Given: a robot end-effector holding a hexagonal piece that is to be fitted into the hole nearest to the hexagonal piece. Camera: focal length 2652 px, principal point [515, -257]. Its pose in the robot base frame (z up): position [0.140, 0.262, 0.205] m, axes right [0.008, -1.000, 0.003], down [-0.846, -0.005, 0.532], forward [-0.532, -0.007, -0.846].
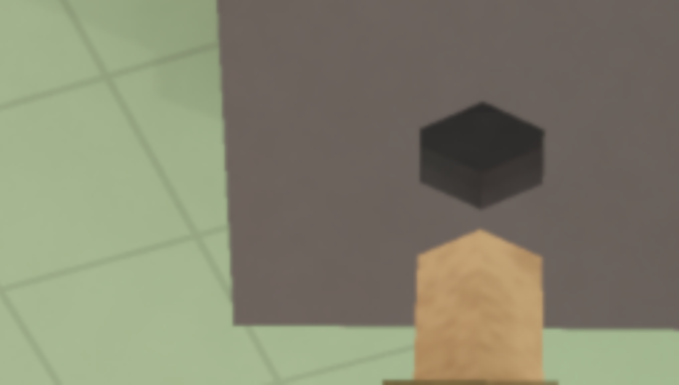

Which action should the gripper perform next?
It's lined up and straight, so guide it straight in.
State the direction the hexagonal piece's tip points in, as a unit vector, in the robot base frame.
[0.00, 0.00, -1.00]
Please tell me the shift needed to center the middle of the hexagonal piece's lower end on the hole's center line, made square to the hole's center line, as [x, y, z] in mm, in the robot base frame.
[0.0, -0.1, 0.0]
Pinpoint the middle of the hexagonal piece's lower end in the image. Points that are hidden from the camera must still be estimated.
[479, 282]
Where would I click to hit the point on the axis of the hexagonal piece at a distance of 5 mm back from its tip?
[478, 349]
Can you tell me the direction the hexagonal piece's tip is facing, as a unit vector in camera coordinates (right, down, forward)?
[0.00, -0.53, 0.85]
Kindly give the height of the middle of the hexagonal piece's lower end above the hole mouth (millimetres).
10.4
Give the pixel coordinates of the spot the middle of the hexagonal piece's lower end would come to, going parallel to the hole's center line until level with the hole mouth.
[480, 156]
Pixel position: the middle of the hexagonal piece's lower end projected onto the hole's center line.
[480, 283]
